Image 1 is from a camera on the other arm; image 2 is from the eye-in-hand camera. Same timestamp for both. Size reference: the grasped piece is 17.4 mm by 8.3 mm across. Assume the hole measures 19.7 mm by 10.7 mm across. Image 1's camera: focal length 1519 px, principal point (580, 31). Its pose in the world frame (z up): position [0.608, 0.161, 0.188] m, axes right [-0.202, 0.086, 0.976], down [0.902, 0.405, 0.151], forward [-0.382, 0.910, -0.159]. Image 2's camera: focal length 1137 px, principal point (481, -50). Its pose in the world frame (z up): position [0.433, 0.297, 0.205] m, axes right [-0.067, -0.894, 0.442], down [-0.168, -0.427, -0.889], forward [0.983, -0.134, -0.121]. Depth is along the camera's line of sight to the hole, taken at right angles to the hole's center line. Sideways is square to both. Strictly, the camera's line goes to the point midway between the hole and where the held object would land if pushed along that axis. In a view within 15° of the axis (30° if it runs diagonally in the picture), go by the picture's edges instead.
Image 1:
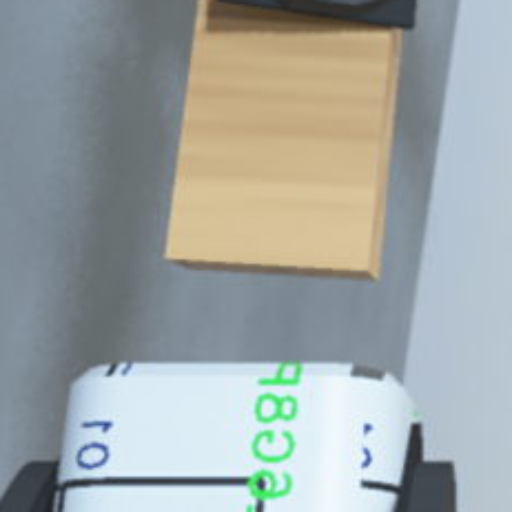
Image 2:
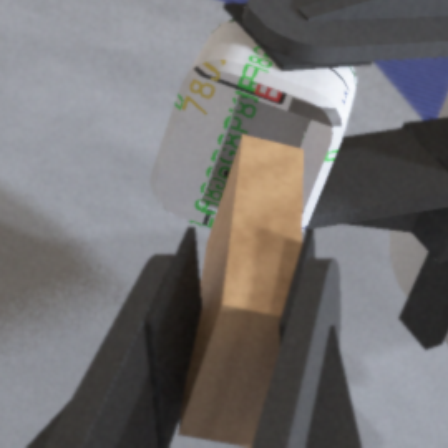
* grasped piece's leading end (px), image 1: (274, 270)
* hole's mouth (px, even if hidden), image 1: (252, 385)
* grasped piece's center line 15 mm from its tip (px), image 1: (293, 104)
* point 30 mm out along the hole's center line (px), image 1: (280, 65)
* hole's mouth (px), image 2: (254, 163)
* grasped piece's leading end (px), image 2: (254, 196)
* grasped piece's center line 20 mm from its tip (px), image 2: (246, 287)
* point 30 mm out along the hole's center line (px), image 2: (200, 294)
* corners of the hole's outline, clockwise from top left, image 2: (239, 93), (311, 119), (268, 229), (198, 205)
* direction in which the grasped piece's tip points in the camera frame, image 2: [-0.14, -0.34, 0.93]
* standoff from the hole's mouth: 9.7 mm
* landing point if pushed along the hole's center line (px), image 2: (269, 159)
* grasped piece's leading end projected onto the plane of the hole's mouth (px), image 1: (265, 381)

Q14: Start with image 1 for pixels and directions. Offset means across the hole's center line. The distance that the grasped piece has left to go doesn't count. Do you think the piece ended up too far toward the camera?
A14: Yes

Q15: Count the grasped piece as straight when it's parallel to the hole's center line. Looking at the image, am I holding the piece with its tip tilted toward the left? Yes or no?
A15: Yes

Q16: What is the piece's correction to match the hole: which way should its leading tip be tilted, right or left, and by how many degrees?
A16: Right, 2 degrees

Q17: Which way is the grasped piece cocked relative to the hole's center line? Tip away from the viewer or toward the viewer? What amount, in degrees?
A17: 9° away

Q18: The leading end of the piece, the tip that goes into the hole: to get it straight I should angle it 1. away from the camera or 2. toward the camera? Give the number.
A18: 2

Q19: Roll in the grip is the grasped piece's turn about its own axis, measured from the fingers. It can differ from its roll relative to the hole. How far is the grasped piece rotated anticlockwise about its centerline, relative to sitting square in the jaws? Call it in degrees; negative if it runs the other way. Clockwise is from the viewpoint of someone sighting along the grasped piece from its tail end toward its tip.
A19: -20

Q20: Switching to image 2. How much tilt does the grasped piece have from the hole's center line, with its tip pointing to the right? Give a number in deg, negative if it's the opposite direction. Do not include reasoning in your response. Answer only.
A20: -9

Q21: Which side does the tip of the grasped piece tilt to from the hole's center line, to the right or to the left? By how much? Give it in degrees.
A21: 9° left

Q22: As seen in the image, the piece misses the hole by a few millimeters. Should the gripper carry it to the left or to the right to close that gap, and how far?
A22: To the left, 1.8 mm
